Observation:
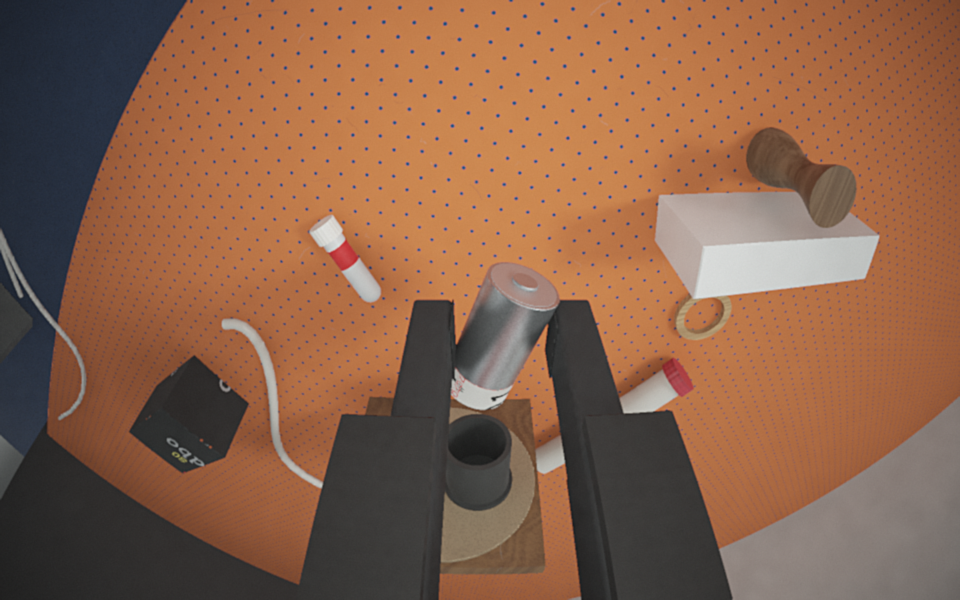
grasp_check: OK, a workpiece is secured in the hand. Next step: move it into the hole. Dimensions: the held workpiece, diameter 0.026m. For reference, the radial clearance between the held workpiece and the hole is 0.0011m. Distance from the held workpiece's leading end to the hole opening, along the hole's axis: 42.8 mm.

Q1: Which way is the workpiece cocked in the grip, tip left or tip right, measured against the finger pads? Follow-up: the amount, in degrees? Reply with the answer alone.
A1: 19° left
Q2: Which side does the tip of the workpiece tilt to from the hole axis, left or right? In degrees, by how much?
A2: 20° left
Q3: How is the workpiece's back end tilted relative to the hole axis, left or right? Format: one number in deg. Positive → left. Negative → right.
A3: -20
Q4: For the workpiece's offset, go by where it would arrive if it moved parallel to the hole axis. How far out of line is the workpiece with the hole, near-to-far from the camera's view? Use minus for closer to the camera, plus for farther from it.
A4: -2.8 mm
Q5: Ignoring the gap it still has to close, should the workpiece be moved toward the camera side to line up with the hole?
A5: No
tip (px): (475, 384)
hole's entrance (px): (476, 440)
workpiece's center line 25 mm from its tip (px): (497, 339)
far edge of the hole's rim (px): (476, 417)
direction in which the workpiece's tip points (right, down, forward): [-0.33, 0.78, 0.53]
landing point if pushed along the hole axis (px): (476, 445)
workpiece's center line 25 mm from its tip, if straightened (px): (474, 336)
